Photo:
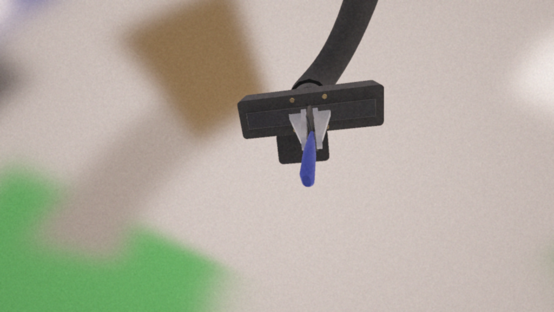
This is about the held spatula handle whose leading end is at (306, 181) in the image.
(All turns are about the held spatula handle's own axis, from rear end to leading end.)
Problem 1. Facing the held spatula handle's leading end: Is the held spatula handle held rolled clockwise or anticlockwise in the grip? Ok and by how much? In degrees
anticlockwise, 10°
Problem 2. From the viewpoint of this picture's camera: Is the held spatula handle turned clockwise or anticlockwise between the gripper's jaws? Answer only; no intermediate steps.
anticlockwise
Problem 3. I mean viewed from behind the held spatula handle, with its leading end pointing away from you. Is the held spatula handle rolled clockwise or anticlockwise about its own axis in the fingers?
clockwise
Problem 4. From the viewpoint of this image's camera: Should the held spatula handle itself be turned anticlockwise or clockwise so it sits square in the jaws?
clockwise
